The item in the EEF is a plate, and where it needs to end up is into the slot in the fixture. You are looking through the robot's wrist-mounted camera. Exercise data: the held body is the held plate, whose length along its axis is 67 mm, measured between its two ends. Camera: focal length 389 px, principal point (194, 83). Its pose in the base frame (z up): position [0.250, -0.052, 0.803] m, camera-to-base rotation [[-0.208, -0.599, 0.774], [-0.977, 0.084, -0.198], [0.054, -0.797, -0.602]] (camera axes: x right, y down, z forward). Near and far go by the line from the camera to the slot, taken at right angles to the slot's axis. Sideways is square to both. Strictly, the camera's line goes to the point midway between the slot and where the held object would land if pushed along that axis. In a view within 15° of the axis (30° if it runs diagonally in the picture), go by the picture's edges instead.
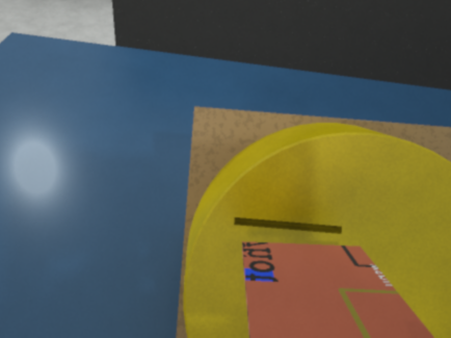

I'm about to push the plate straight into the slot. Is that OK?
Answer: No. Tilt the plate's back end 3 degrees right and 3 degrees away from the camera, pivoting on its leading end. Roll it 4 degrees clockwise, as seen from its back end. Shift the plate 3 mm toward the camera. Then push it straight in.

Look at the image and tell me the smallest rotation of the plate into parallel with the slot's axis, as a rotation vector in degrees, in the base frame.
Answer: [2, -1, 3]

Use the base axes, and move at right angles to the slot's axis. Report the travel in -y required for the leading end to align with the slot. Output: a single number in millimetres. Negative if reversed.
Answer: -1

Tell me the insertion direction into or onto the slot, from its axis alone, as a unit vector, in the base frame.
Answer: [0.78, -0.22, -0.59]
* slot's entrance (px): (287, 225)
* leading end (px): (300, 247)
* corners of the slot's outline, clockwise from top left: (234, 217), (342, 226), (341, 234), (233, 224)
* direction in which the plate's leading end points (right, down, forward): [0.09, 0.00, 1.00]
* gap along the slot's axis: 10 mm
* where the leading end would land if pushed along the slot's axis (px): (292, 234)
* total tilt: 4 degrees
